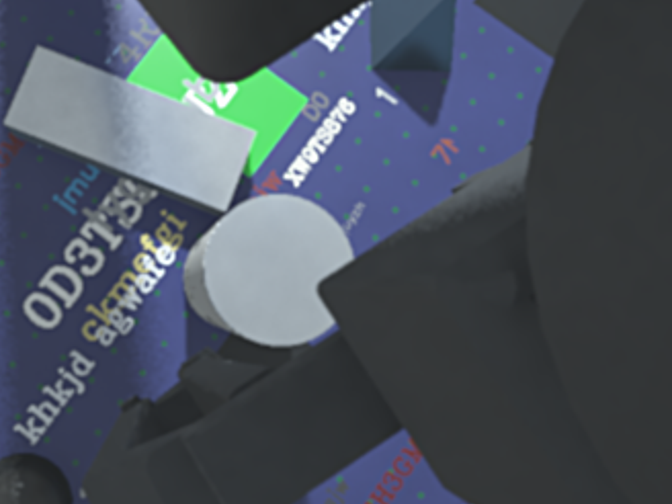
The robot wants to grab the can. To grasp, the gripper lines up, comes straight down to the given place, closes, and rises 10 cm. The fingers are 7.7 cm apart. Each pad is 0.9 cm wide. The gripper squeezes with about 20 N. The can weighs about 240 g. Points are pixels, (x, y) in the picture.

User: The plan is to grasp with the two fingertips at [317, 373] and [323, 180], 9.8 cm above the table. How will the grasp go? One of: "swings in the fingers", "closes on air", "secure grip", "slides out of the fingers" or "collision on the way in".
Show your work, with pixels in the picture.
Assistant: Way in: clear.
The fingers overlap it by 3.6 cm from their tips.
They meet a corner or a slope.
That's too steep for friction to hold.
Answer: slides out of the fingers
